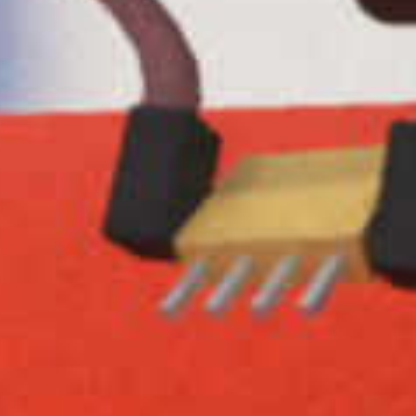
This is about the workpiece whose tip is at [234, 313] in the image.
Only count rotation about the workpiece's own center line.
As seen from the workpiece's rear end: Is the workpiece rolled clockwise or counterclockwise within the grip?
Clockwise
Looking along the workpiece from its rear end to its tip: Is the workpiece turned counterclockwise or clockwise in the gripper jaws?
Clockwise
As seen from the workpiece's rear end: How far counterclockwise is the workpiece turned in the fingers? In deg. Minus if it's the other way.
-9
